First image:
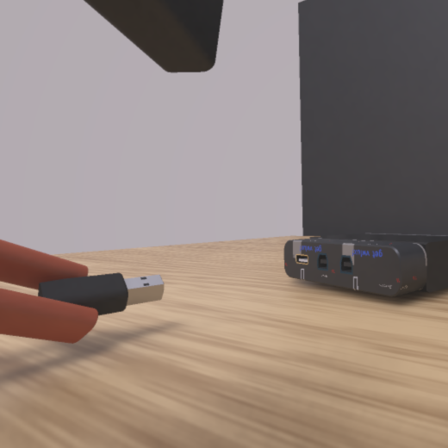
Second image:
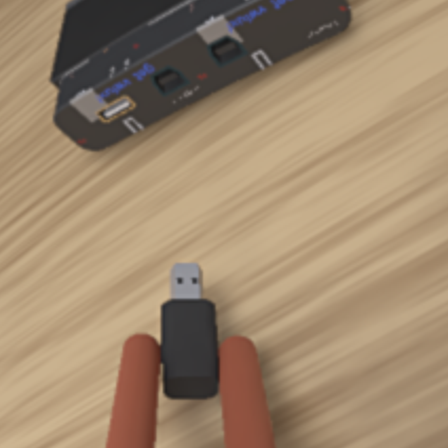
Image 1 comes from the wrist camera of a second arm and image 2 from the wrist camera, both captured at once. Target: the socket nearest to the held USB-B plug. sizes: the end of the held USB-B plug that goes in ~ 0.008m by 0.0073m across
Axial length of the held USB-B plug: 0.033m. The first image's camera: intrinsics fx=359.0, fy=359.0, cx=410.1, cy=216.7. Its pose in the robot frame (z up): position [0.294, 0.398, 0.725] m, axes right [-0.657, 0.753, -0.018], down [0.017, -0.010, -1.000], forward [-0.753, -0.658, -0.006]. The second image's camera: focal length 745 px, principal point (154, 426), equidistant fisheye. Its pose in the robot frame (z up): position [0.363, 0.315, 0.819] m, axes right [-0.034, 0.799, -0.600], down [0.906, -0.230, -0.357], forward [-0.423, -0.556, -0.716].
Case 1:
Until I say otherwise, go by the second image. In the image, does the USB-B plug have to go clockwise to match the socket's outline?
No.

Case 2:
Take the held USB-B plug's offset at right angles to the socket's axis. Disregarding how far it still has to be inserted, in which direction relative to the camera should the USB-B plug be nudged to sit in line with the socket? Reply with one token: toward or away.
away

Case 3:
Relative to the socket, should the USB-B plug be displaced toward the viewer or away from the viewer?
Away from the viewer

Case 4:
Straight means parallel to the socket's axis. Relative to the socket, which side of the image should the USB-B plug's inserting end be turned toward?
Right

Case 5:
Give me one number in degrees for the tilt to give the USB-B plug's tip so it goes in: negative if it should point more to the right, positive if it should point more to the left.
-3°

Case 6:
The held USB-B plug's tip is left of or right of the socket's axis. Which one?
Right

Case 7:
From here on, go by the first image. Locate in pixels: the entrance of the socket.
(322, 261)

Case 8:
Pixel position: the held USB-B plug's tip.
(160, 286)

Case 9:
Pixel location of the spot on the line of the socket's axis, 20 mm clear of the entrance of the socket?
(291, 265)

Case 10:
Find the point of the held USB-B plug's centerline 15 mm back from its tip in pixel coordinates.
(112, 293)

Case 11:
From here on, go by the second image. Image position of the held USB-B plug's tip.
(185, 271)

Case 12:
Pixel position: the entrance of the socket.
(168, 80)

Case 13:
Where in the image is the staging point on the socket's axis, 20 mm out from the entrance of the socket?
(166, 120)

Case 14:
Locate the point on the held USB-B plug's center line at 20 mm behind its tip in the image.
(188, 339)

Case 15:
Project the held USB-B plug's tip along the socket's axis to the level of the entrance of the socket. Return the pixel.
(187, 70)

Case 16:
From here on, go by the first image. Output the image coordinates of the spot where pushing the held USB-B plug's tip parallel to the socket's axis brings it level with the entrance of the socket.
(330, 262)

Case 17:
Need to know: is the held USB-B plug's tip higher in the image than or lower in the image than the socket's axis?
Lower
